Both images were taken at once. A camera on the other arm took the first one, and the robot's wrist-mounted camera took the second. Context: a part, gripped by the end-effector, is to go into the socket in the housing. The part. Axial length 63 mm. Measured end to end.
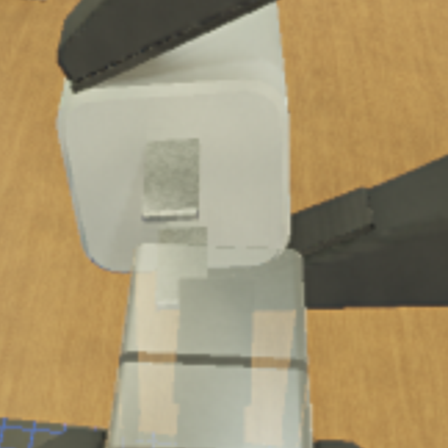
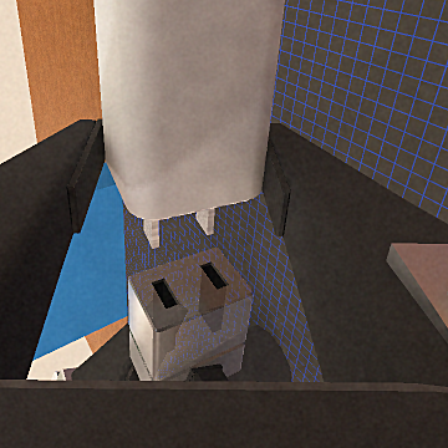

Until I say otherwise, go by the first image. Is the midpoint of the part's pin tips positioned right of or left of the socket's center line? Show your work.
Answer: Tip at x=176, y=264, socket at x=214, y=338
Gap along the axis ≈ 11.4 mm
Pushed straight in, it lands at x=170, y=328
Its miss has a component of 45.0 px left
Scale that way ≈ 9.21 px/mm
Offset = 45.0 / 9.21 = 4.9 mm
Final answer: Left
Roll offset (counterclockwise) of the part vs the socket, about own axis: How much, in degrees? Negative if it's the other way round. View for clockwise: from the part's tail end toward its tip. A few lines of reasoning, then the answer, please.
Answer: Across its tip, its midline runs from x=149, y=265 to x=203, y=262
Matched to the socket, that would run from x=149, y=263 to x=203, y=264
So it's rolled about 6° clockwise
Final answer: -6
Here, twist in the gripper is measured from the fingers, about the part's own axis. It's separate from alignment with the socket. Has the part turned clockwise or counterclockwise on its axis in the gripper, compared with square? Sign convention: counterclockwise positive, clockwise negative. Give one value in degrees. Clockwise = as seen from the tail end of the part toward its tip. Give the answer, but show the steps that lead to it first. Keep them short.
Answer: Across its tip, its midline runs from x=149, y=265 to x=203, y=262
Square in the fingers, that would run from x=152, y=273 to x=200, y=254
So it's rolled about 21° counterclockwise
Final answer: 21
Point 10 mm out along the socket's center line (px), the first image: x=217, y=281
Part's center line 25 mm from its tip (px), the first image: x=180, y=148
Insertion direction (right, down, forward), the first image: [-0.02, 0.75, -0.67]
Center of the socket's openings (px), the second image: x=190, y=283
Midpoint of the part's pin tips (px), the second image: x=178, y=233
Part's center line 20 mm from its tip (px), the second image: x=179, y=155
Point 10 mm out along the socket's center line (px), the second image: x=192, y=250
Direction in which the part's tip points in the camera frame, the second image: [-0.02, 0.90, 0.45]
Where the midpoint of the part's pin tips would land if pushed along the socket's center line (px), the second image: x=176, y=270
